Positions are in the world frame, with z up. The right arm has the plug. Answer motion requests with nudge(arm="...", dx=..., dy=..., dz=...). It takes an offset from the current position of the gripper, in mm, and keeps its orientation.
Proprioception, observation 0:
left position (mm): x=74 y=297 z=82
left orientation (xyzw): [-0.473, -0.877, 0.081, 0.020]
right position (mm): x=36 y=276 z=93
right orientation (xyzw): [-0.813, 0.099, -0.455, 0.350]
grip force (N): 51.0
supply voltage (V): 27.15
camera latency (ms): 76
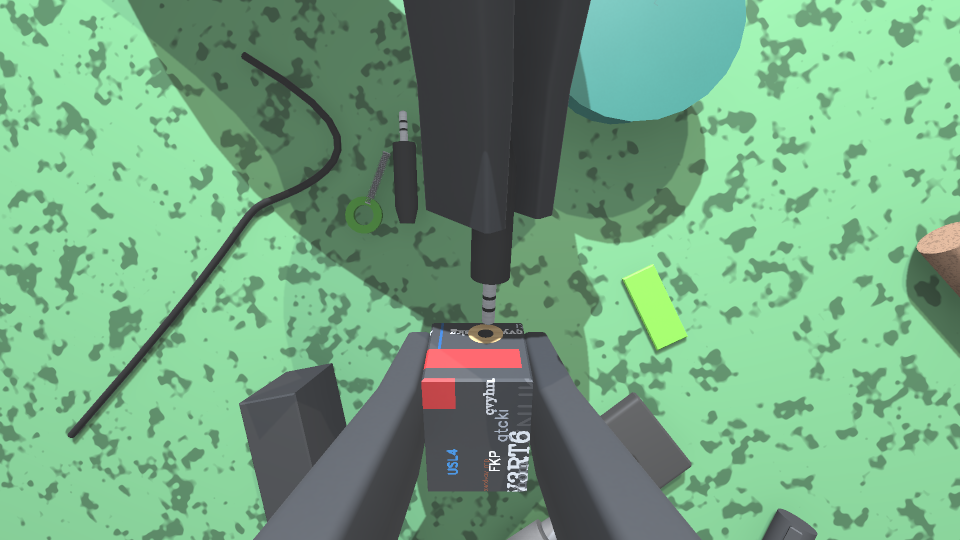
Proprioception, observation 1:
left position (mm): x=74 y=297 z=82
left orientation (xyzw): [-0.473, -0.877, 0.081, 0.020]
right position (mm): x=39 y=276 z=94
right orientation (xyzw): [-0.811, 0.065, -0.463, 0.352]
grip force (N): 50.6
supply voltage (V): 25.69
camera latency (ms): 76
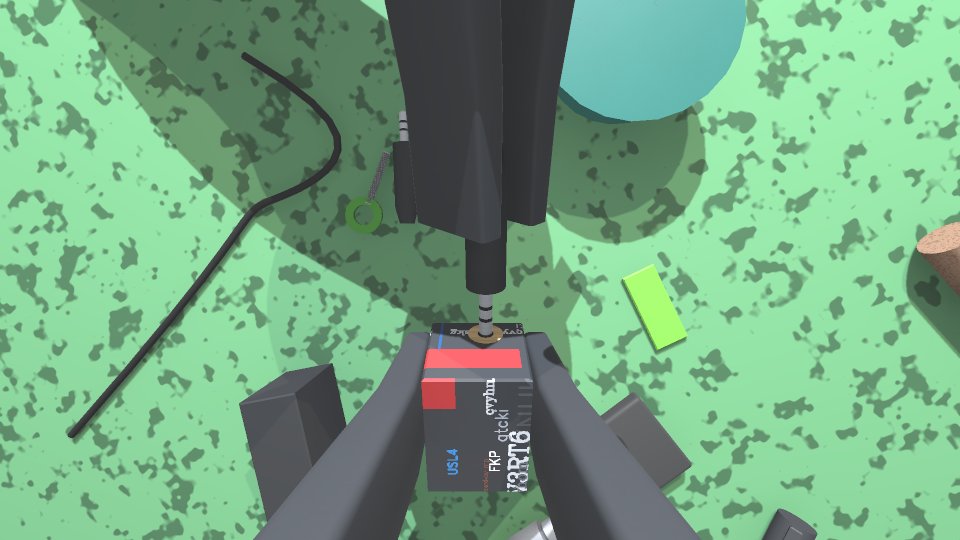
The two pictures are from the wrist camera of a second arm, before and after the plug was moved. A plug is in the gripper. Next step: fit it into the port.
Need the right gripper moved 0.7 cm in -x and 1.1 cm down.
nudge(arm="right", dx=-7, dy=0, dz=-11)
